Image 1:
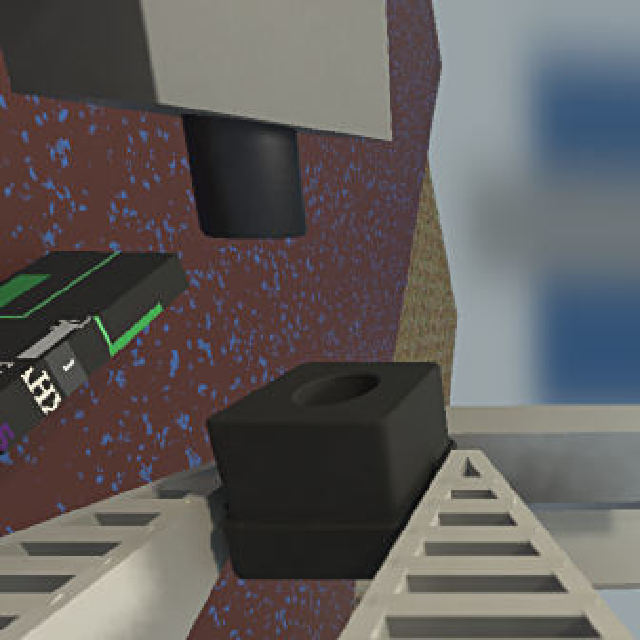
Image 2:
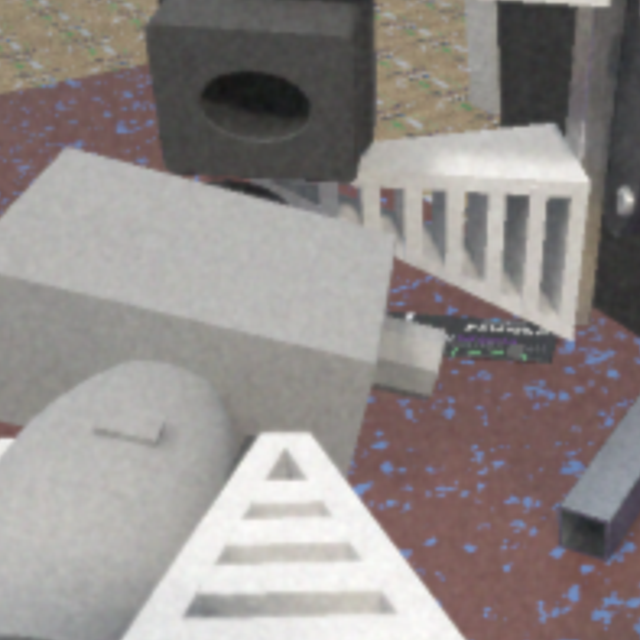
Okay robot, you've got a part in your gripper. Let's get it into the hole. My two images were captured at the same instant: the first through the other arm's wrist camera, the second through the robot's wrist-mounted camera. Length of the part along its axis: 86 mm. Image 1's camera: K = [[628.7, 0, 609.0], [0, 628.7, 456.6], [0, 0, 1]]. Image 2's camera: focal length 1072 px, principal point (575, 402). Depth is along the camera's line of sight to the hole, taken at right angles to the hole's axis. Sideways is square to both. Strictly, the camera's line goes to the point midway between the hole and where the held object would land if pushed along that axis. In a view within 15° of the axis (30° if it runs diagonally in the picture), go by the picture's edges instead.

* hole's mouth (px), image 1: (337, 387)
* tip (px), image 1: (257, 235)
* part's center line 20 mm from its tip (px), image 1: (234, 64)
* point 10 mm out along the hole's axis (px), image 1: (326, 321)
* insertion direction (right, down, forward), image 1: [0.00, 0.92, 0.40]
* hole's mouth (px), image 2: (255, 107)
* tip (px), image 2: (245, 213)
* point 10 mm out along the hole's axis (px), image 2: (244, 133)
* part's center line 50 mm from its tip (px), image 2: (156, 405)
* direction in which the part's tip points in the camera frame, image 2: [-0.07, -0.54, 0.84]
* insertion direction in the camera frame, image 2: [-0.07, -0.61, 0.79]
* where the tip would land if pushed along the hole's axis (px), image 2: (269, 147)
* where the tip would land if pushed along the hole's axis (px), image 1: (290, 390)
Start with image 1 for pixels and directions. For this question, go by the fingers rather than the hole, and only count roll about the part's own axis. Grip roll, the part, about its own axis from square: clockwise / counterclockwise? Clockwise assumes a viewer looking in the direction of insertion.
clockwise
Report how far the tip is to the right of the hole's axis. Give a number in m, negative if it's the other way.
-0.007
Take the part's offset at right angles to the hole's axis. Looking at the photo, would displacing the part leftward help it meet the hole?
No
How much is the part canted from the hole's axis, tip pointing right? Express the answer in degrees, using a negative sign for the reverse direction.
-4.2
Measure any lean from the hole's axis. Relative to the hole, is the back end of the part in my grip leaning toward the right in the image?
Yes
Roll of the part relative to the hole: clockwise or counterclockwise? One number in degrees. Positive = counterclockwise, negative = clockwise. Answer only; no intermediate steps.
-13.6
